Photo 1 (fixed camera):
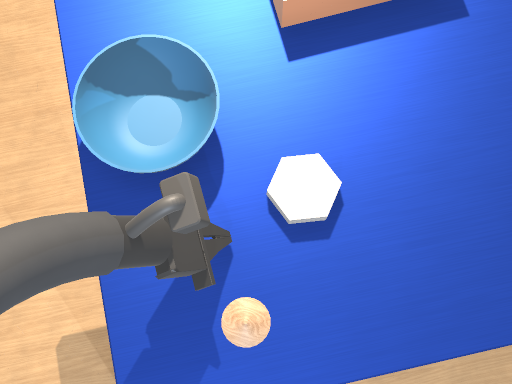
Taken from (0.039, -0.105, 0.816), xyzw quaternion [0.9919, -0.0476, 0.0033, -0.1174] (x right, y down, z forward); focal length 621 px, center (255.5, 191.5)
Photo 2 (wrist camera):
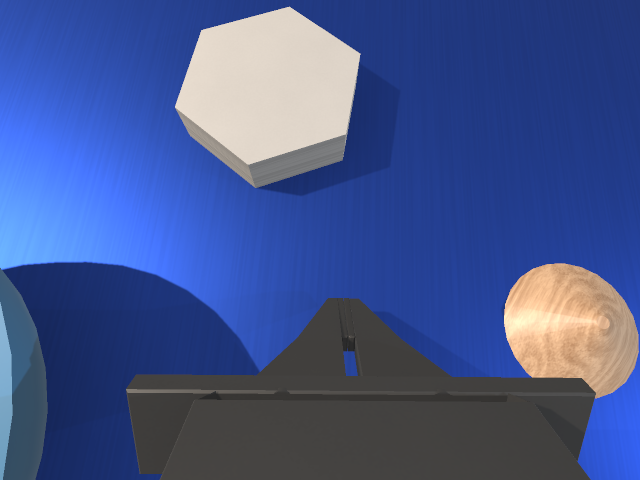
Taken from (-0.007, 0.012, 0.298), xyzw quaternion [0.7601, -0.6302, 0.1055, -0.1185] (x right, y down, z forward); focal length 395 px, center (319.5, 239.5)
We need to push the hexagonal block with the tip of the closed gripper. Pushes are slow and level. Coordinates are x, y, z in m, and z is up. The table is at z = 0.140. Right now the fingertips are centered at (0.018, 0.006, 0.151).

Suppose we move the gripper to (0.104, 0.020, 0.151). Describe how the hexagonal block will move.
It slides, and turns counterclockwise by about 20° (seen from above).

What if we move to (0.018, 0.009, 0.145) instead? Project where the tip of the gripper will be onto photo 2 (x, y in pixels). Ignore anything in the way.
(334, 305)
